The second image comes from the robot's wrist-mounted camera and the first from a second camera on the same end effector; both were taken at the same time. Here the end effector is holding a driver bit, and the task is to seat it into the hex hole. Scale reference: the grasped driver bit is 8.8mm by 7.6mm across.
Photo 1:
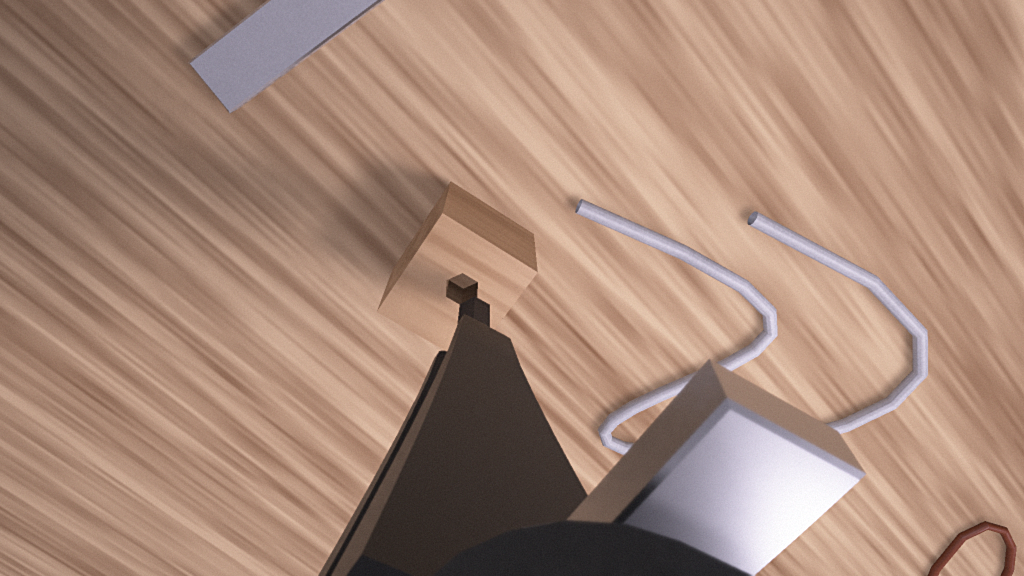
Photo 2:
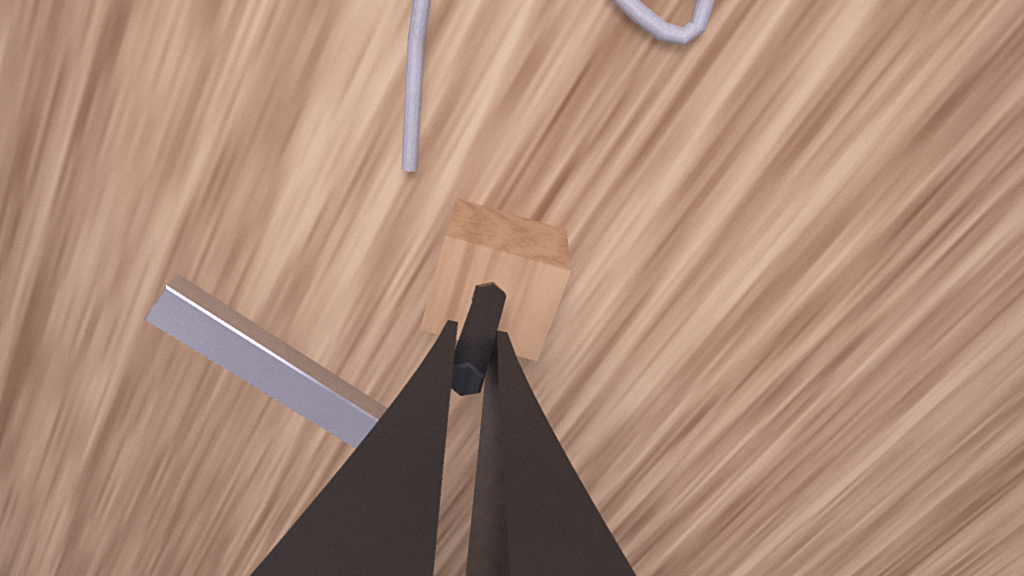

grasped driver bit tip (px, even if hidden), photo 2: (490, 298)
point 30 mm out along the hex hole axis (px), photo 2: (480, 359)

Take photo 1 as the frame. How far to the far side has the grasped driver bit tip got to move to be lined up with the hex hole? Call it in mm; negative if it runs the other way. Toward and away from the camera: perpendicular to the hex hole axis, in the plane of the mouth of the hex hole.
-1.7

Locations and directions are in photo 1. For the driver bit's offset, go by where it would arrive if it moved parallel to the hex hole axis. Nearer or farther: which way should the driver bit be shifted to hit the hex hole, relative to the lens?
Nearer
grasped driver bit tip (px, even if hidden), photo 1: (474, 311)
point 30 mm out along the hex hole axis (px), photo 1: (454, 347)
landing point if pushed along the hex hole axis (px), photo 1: (476, 297)

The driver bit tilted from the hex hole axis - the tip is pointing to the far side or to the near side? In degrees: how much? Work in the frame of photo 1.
far side, 5°
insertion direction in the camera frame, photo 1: [-0.01, -0.43, 0.90]
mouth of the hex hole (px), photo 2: (488, 297)
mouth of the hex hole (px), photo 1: (461, 289)
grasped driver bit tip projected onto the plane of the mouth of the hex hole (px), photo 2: (492, 283)

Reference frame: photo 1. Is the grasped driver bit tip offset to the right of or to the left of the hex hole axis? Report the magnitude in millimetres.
right, 3.9 mm
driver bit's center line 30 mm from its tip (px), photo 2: (469, 365)

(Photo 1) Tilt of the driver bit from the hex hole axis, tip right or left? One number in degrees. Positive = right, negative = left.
-1

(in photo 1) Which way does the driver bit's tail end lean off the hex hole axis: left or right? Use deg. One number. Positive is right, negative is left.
1

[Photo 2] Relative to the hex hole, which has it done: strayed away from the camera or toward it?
toward
